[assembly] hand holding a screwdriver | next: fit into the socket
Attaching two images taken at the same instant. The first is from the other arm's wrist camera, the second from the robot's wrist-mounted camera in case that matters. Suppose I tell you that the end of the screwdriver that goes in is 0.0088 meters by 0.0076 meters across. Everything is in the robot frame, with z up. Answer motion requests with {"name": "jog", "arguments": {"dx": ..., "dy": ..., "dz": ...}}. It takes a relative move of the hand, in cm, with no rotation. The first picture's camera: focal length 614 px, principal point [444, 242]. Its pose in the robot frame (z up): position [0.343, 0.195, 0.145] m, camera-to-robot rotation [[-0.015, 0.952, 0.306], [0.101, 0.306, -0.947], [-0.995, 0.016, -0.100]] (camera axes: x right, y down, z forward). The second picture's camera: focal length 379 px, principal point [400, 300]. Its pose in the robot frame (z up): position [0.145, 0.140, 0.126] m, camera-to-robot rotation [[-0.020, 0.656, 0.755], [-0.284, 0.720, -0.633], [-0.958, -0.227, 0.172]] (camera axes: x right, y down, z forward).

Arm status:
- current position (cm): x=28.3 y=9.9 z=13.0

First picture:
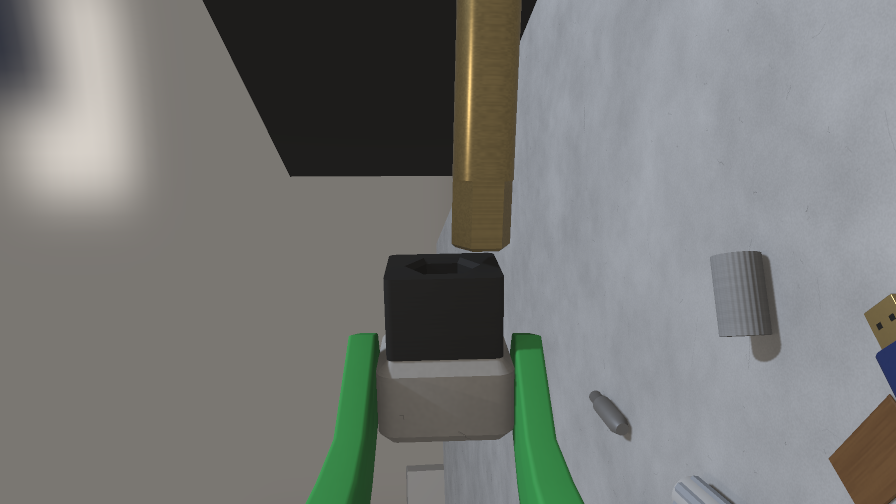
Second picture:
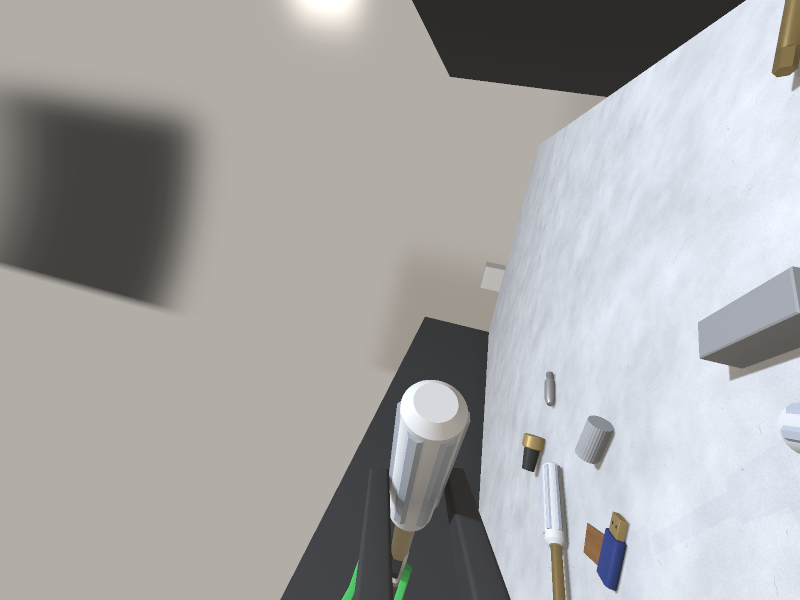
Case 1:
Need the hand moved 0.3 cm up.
{"name": "jog", "arguments": {"dx": 0.0, "dy": 0.0, "dz": 0.3}}
